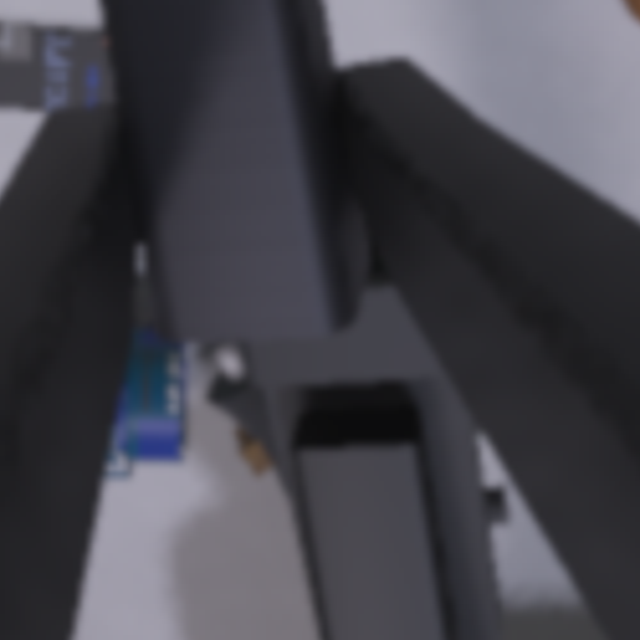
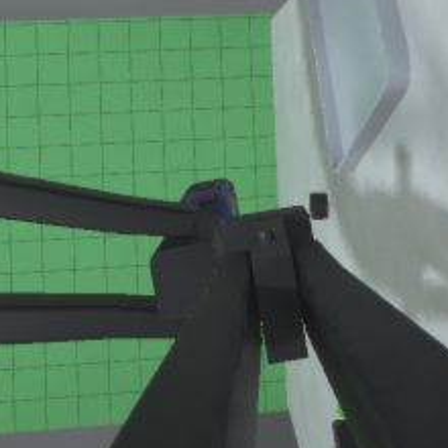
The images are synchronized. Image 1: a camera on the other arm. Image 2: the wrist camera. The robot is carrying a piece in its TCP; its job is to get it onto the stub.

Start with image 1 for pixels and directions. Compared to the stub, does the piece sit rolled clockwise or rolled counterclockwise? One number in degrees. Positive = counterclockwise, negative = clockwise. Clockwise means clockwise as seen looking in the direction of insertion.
-2
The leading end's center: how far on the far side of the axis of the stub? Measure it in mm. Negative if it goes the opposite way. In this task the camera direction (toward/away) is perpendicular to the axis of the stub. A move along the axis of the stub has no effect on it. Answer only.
25
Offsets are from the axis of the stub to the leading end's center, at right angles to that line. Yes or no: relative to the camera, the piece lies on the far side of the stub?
Yes
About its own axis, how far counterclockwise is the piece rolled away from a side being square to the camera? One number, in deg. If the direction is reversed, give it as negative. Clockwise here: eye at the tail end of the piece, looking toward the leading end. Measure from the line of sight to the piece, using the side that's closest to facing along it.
8
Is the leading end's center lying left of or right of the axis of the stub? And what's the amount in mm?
Right, 10 mm
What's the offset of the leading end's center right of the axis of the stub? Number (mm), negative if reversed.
10
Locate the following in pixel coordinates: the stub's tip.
(265, 291)
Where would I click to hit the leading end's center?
(345, 241)
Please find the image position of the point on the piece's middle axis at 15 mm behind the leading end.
(366, 363)
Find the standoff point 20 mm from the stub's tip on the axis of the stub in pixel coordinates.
(298, 482)
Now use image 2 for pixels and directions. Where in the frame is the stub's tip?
(186, 280)
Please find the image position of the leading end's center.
(269, 254)
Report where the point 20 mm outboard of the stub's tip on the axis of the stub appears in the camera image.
(179, 302)
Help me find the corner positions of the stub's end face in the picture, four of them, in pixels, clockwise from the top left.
(147, 253), (213, 239), (226, 308), (159, 322)
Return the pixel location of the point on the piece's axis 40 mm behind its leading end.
(277, 298)
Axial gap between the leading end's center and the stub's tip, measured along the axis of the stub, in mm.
6 mm
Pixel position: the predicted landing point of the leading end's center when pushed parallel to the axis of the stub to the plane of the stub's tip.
(268, 249)
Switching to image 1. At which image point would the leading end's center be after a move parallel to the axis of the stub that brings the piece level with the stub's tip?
(336, 190)
